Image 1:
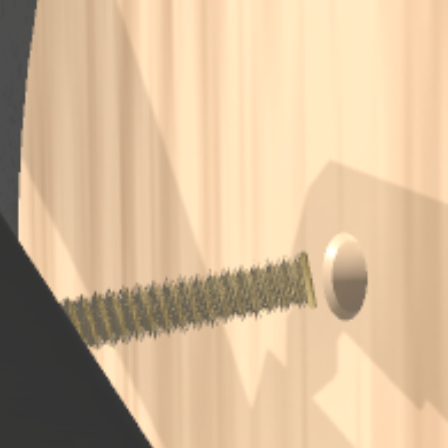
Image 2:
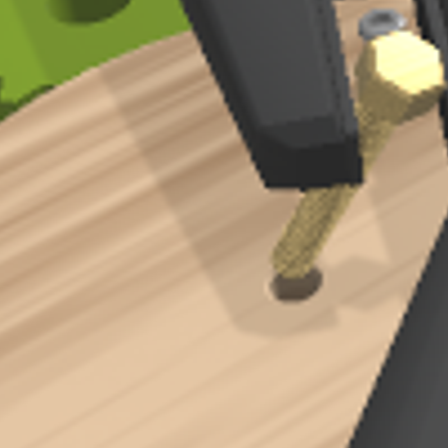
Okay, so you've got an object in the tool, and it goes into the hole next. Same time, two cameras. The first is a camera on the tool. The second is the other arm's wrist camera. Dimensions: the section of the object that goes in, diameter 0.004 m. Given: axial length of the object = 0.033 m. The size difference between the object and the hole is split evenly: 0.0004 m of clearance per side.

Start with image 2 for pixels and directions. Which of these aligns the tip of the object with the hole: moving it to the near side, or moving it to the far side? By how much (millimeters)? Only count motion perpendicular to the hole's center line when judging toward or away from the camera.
0.2 mm to the near side
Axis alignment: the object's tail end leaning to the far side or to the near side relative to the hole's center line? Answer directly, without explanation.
near side
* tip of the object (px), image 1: (311, 279)
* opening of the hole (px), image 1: (344, 276)
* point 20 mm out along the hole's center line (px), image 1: (58, 288)
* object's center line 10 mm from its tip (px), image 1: (159, 308)
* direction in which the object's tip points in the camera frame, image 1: [0.96, -0.18, -0.21]
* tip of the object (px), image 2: (289, 262)
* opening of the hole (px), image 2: (293, 281)
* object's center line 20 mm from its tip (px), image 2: (356, 148)
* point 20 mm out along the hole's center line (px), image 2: (264, 117)
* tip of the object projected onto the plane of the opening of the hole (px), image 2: (293, 280)
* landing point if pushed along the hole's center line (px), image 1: (345, 278)
